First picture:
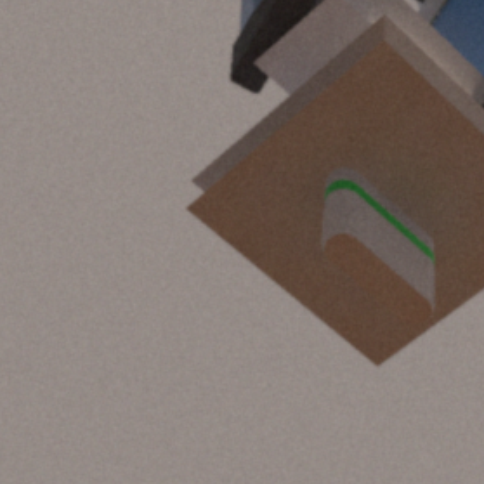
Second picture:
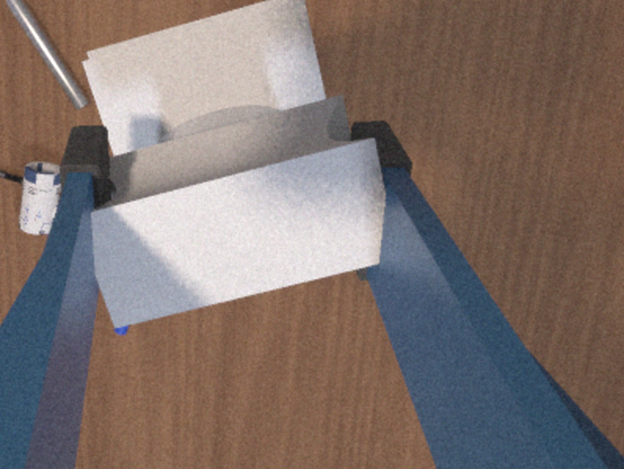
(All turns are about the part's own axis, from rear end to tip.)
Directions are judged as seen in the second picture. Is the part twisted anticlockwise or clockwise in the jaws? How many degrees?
anticlockwise, 15°

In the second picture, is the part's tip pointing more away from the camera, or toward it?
away

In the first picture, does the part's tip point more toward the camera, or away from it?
toward
